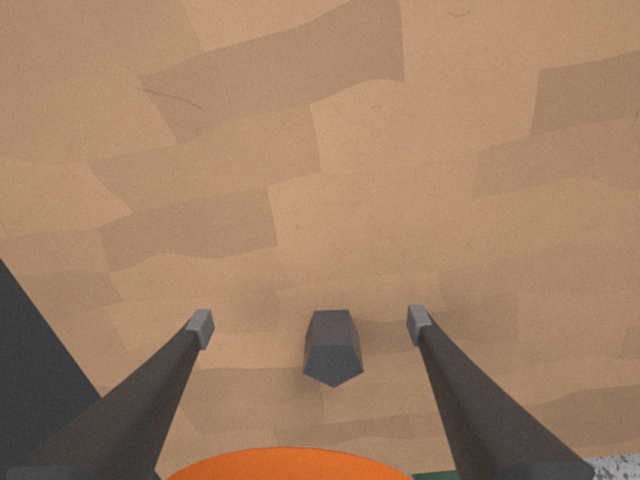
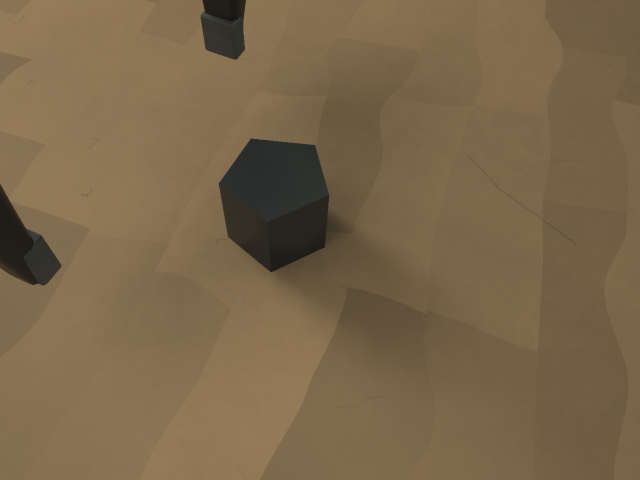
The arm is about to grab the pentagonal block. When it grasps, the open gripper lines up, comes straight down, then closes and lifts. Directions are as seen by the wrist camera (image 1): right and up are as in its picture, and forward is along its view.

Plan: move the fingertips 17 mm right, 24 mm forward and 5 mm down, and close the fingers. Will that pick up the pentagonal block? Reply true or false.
false
